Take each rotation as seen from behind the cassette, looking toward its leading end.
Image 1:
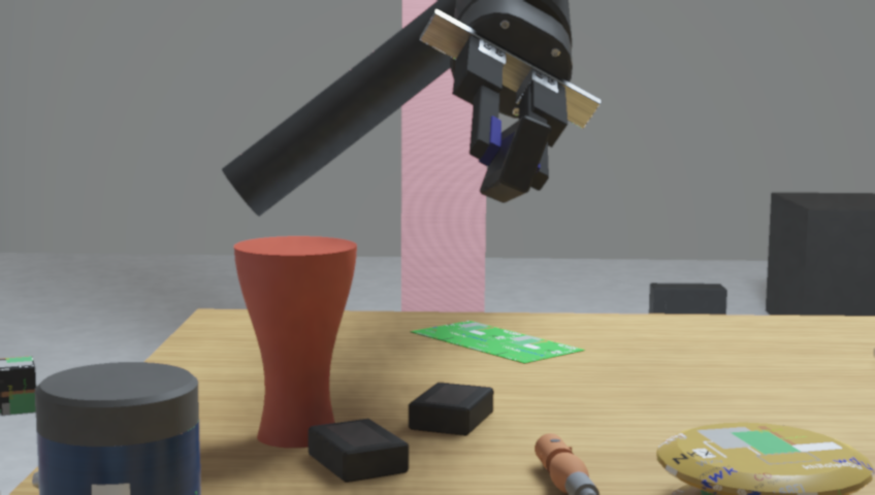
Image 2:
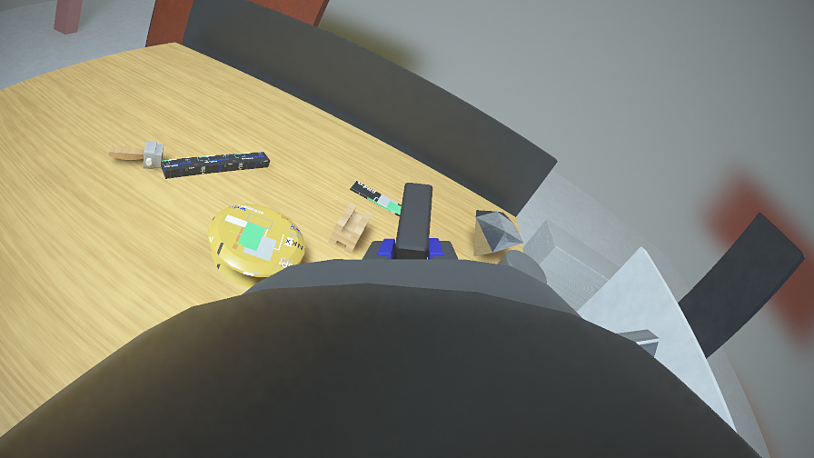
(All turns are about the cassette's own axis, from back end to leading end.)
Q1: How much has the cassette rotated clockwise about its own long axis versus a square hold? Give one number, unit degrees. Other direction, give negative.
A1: 5

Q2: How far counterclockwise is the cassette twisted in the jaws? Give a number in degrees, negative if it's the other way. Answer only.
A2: -5
